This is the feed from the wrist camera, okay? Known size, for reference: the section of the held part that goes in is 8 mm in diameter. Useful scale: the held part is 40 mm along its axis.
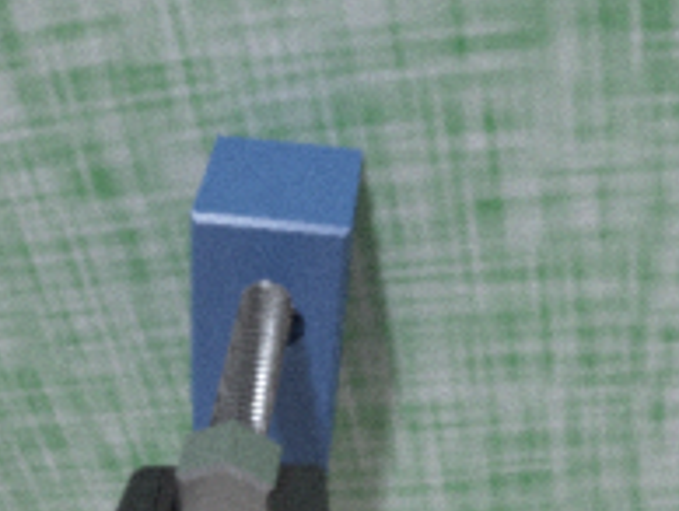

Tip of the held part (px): [267, 300]
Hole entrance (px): [278, 325]
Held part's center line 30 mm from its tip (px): [235, 447]
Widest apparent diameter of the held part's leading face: 52 px
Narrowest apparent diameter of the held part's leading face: 39 px
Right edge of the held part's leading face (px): [292, 305]
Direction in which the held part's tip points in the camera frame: [0.03, -0.75, 0.66]
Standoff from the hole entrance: 2.5 mm
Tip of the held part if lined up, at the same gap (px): [276, 335]
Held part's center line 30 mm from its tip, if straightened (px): [237, 438]
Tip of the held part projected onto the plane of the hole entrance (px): [269, 291]
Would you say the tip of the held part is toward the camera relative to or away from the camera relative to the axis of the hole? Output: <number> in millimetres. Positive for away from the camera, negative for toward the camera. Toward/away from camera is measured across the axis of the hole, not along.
-6.1
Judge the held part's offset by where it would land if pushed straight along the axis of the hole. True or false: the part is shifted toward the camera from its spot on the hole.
True
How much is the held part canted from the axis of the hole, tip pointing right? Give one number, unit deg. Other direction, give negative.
0.3
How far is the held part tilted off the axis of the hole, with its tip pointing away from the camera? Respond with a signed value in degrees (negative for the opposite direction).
-3.3
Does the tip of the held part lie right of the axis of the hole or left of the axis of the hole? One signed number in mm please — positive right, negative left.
-2.4
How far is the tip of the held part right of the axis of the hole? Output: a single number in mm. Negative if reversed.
-2.4
